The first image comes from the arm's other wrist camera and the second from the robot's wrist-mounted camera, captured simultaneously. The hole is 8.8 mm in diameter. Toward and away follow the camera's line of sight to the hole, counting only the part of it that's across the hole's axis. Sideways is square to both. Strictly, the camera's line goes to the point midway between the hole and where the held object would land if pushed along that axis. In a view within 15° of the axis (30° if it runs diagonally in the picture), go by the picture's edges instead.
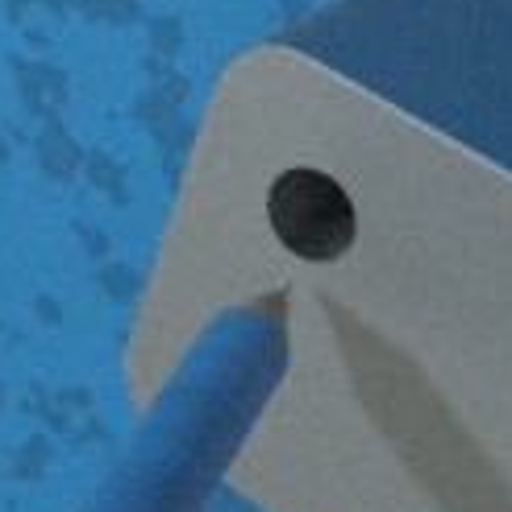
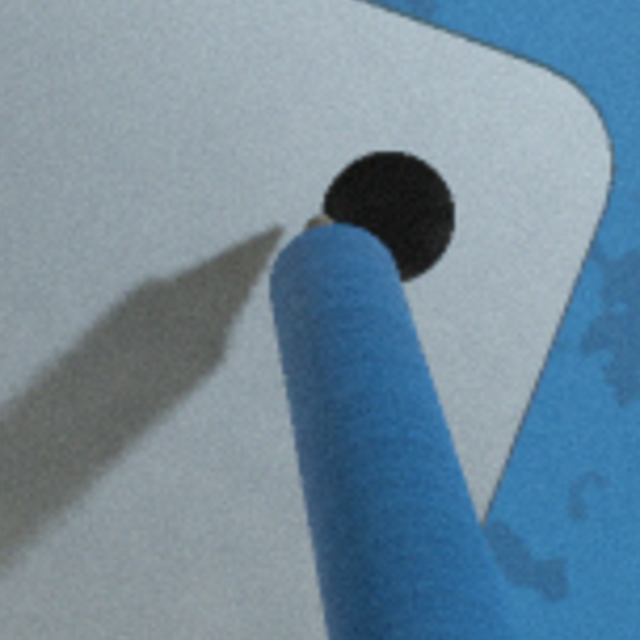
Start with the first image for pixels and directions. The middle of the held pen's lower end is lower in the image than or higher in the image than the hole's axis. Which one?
lower

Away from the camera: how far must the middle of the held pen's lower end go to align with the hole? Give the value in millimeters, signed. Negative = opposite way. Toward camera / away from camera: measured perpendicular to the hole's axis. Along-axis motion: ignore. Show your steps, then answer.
Leading end at (286, 283), hole at (311, 215)
Gap along the axis ≈ 3.8 mm
Pushed straight in, it lands at (308, 268)
Its miss has a component of 32.5 px away from the camera
Scale that way ≈ 9.18 px/mm
Offset = 32.5 / 9.18 = 3.5 mm
Answer: -3.5

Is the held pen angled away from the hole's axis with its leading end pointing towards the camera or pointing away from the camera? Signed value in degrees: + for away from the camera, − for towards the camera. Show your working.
Leading end at (286, 283)
30 mm back along its center line: (175, 457)
If it were straight, that would be at (84, 426)
The difference has a component of 48.3 px towards the camera
At about 9.69 px/mm, that's 48.3 / 9.69 = 5.0 mm
Its back end leans asin(5.0 / 30) = 10° that way, so its leading end points away from the camera
Answer: 10

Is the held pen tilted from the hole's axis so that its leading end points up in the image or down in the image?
up

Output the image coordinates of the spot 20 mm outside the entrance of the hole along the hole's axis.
(185, 299)

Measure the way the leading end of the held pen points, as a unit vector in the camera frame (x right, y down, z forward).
[0.36, -0.31, 0.88]

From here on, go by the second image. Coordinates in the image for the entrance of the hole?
(388, 217)

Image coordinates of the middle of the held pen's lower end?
(317, 218)

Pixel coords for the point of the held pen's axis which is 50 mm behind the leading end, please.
(408, 589)

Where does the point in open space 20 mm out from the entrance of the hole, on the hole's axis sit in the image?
(439, 244)

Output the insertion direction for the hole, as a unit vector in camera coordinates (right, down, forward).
[0.00, -0.08, 1.00]

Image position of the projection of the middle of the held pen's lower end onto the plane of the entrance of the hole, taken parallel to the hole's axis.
(310, 214)

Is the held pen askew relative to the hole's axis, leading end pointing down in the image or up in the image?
up

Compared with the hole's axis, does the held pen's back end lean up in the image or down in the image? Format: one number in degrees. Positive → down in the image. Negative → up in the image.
14
